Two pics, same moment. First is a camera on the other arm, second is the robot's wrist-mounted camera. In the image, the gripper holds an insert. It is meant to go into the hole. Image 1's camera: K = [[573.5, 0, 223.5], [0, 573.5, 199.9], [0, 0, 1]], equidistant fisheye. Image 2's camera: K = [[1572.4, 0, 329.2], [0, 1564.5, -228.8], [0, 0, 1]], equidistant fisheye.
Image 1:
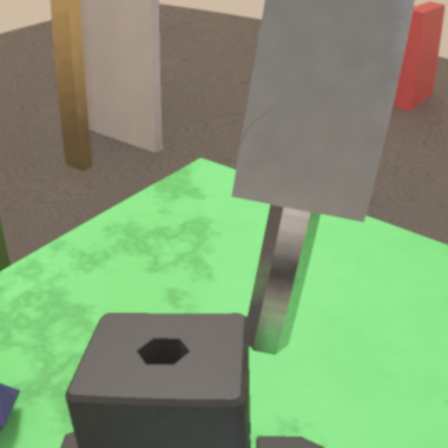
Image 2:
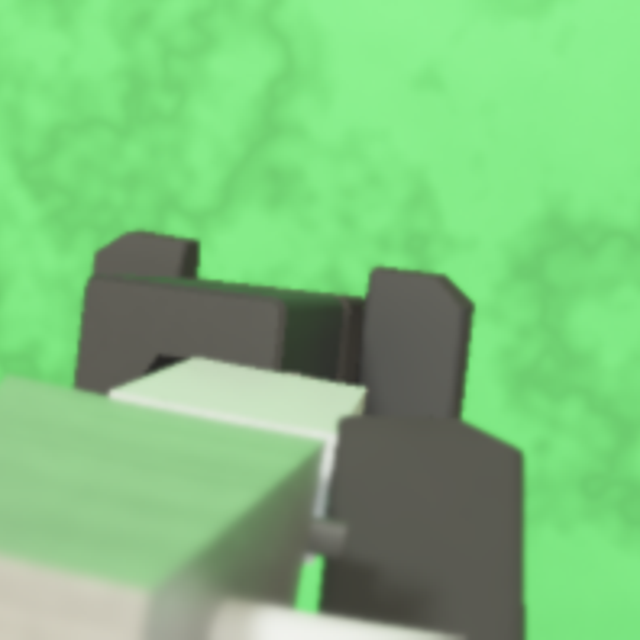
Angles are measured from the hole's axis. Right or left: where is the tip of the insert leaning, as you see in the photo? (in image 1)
left
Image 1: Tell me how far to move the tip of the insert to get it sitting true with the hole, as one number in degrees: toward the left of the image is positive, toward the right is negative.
-11°
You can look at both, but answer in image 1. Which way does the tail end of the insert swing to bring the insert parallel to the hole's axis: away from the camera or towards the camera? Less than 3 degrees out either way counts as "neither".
neither
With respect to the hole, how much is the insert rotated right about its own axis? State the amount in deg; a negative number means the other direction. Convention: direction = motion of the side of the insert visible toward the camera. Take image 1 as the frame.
-4
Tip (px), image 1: (265, 342)
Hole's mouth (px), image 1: (163, 351)
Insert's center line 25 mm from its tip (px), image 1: (330, 38)
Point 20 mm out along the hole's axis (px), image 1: (140, 117)
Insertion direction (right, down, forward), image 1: [0.04, 0.94, 0.33]
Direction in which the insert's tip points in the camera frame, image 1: [-0.16, 0.92, 0.35]
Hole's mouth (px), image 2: (171, 386)
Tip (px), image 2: (295, 400)
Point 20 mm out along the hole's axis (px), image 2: (34, 402)
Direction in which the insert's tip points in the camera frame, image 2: [0.08, 0.30, 0.95]
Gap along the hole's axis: 0.7 mm
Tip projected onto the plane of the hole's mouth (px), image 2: (298, 400)
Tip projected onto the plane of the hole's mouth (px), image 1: (265, 348)
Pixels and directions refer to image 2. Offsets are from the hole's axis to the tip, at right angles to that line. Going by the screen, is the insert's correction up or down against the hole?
The correction is up on the screen.
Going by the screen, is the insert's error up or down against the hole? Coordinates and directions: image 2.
The error is down on the screen.
